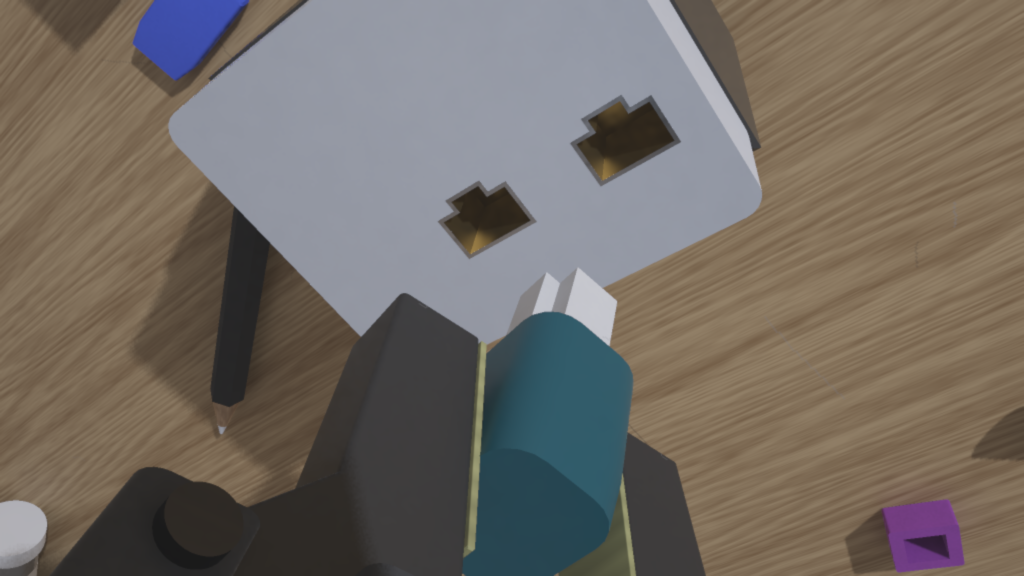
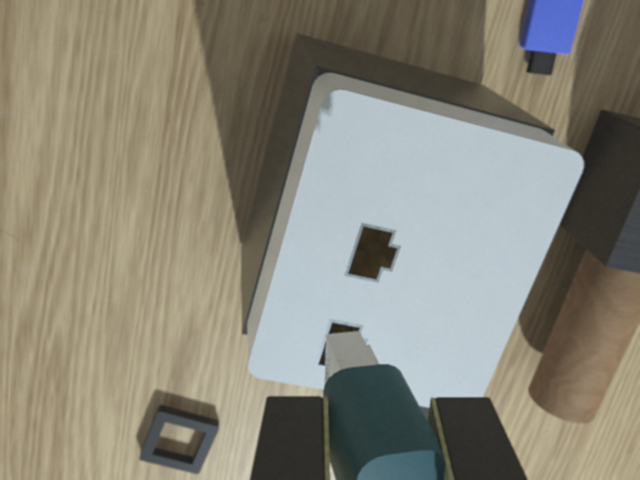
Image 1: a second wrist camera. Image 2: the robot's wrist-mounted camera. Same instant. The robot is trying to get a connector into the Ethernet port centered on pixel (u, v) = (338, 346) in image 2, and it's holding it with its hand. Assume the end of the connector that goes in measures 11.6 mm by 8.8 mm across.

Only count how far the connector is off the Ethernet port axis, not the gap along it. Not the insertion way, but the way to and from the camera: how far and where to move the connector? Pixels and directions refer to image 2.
13 mm farther from the camera

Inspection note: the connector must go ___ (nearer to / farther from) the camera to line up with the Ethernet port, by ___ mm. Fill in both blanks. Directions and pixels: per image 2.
Farther from, 13 mm

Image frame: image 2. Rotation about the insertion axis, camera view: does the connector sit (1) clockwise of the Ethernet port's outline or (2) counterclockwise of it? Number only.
2

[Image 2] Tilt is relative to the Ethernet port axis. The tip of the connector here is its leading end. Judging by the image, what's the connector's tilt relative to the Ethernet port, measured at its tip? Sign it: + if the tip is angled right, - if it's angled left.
-6°

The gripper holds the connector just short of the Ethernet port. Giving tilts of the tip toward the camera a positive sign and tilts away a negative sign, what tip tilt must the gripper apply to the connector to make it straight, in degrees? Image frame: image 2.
-2°

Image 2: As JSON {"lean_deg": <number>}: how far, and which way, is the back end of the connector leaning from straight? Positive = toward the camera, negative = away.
{"lean_deg": -2}
